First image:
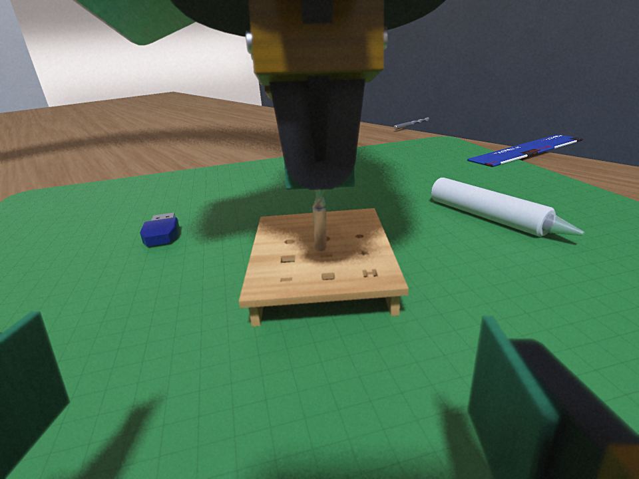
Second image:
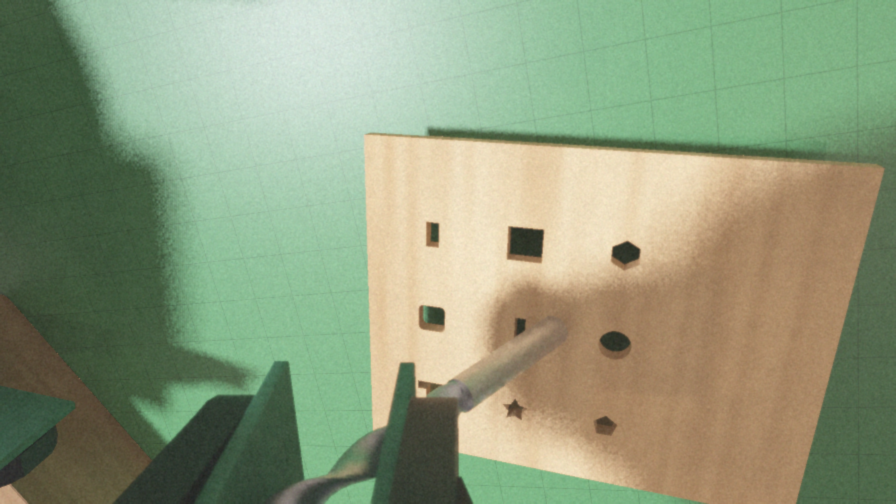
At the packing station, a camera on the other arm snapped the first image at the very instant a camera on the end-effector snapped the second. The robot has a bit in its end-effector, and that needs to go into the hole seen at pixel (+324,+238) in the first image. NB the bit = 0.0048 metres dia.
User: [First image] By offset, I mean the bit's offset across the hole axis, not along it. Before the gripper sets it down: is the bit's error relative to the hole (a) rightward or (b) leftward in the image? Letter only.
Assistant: b
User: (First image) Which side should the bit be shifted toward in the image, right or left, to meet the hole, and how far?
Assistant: Right, 1.9 mm
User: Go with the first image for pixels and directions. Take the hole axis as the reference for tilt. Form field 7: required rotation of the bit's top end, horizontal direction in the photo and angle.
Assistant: Left, 2°
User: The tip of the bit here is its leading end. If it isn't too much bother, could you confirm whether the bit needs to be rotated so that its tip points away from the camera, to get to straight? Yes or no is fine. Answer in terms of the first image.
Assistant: No
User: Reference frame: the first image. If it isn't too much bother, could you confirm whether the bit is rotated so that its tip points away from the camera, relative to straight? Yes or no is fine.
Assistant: Yes
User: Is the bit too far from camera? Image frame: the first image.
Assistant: No
